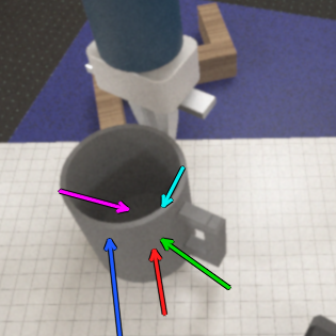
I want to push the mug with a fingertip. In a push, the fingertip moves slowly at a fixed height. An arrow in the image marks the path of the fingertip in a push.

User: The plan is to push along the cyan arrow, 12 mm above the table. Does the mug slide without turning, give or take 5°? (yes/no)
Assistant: yes
